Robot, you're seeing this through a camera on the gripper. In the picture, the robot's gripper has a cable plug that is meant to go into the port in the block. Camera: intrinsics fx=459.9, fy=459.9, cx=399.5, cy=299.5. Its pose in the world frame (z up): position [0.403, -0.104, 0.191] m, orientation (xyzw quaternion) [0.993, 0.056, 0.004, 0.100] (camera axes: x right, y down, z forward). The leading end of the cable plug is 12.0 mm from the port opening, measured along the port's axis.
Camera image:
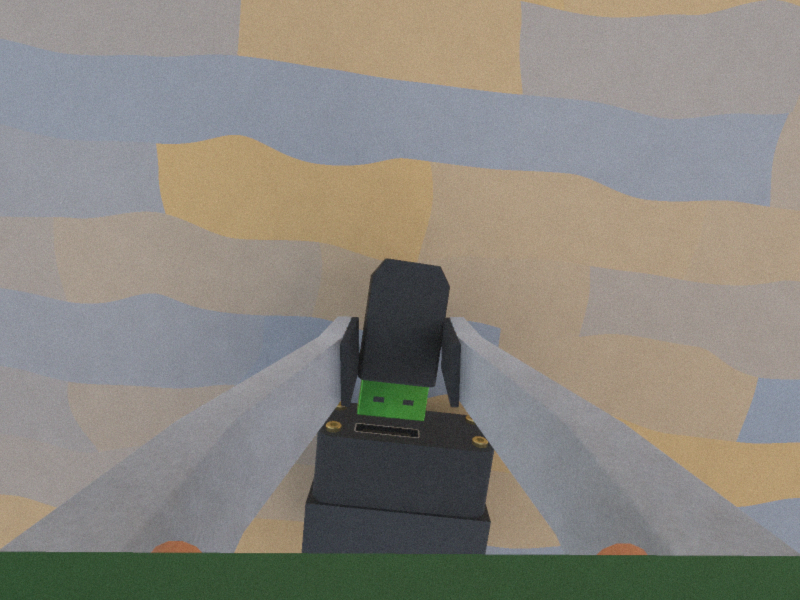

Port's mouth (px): (387,430)
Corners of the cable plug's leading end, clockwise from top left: (356,409), (421,416), (424,421), (357,414)
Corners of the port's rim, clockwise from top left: (356,423), (417,430), (418,437), (355,431)
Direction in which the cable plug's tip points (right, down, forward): [-0.14, 0.99, 0.04]
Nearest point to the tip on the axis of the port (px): (390,399)
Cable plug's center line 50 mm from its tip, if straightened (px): (407,266)
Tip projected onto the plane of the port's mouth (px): (386,448)
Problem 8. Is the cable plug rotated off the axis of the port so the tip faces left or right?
Left
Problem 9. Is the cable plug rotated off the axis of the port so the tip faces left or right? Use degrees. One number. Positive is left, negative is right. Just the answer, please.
2
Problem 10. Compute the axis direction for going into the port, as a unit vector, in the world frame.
[0.00, -1.00, 0.00]
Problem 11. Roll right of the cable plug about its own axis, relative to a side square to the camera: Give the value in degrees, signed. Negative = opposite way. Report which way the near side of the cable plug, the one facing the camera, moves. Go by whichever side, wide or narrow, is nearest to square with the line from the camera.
9
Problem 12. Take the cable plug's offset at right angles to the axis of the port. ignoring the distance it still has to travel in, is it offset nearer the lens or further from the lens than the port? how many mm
nearer the lens, 12.6 mm
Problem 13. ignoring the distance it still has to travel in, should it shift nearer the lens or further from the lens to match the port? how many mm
further from the lens, 12.6 mm
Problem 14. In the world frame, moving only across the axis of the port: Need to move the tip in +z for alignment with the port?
No
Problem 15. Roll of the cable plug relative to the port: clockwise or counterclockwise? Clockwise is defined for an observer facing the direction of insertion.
Counterclockwise
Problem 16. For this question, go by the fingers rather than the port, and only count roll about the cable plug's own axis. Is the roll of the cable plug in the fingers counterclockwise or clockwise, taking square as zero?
Counterclockwise
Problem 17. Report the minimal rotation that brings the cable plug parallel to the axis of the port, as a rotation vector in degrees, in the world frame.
[9, 0, 2]
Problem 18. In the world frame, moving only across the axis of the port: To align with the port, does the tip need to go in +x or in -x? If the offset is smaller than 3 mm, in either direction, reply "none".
none
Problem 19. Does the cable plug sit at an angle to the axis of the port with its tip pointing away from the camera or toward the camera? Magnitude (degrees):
Toward, 9°
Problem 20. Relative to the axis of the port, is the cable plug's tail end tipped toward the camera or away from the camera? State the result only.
Away
